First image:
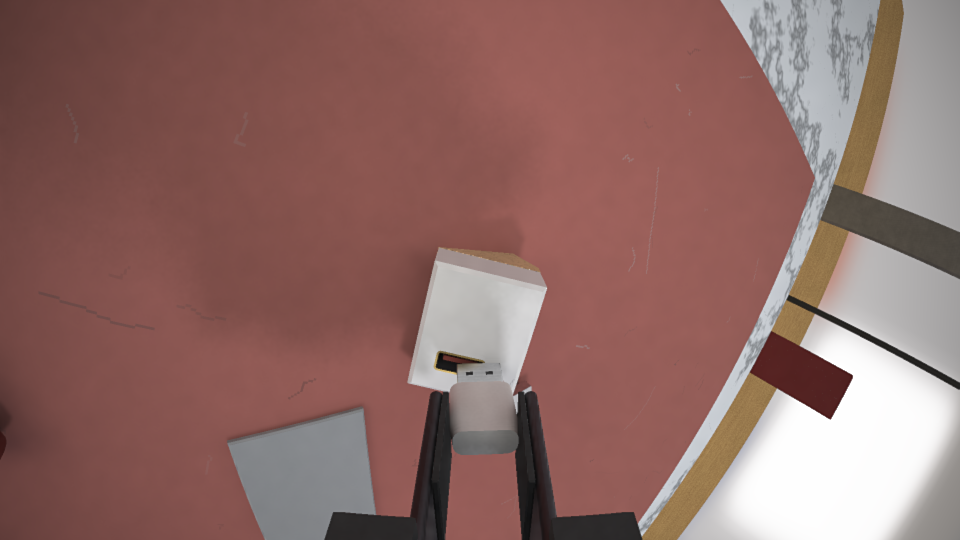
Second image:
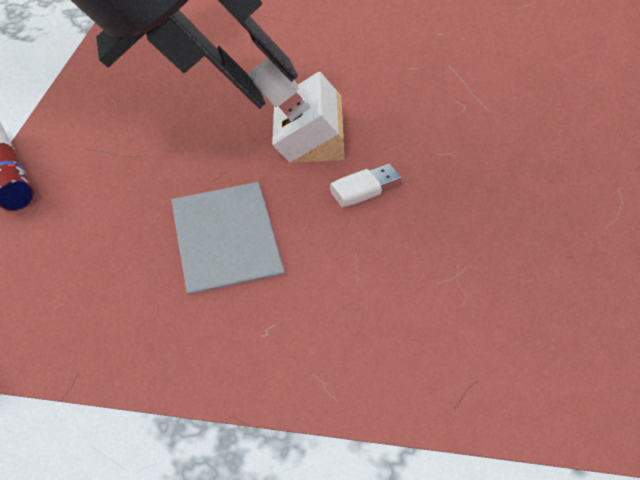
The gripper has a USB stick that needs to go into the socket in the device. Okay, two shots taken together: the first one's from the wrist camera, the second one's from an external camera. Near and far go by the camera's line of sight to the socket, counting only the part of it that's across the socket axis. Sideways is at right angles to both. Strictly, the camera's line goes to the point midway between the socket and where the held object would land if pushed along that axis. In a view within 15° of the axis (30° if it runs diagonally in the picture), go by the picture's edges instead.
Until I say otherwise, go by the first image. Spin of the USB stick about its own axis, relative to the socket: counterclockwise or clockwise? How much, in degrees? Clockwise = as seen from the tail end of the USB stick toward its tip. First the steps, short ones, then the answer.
Across its tip, its midline runs from [456, 370] to [499, 369]
Matched to the socket, that would run from [457, 365] to [499, 373]
So it's rolled about 14° counterclockwise
So: counterclockwise, 14°

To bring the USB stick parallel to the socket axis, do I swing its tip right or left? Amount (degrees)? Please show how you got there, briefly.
Tip at [478, 369]
30 mm back along its center line: [484, 435]
If it were straight, that would be at [479, 433]
The difference has a component of 5.5 px right
At about 4.51 px/mm, that's 5.5 / 4.51 = 1.2 mm
Its tail end leans asin(1.2 / 30) = 2° that way, so its tip points left
So: right, 2°

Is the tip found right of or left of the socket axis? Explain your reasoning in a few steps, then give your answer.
Tip at [478, 369], socket at [459, 365]
Gap along the axis ≈ 0.4 mm
Pushed straight in, it lands at [478, 369]
Its miss has a component of 19.1 px right
Scale that way ≈ 3.6 px/mm
Offset = 19.1 / 3.6 = 5.3 mm
So: right

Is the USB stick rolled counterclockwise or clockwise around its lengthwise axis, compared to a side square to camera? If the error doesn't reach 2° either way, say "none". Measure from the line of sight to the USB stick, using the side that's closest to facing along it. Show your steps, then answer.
Across its tip, its midline runs from [456, 370] to [499, 369]
Square to the camera, that would run from [456, 371] to [499, 367]
So it's rolled about 5° clockwise
So: clockwise

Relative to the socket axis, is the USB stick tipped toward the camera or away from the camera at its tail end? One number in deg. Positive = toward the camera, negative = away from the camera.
-1

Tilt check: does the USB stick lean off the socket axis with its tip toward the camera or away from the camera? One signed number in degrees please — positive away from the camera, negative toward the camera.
-1
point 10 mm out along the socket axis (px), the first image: [458, 383]
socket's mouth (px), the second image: [291, 118]
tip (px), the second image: [300, 112]
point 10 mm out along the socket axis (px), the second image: [279, 105]
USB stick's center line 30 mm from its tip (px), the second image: [264, 70]
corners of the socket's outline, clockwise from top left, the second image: [282, 121], [301, 109], [301, 115], [281, 127]
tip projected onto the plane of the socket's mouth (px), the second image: [300, 113]
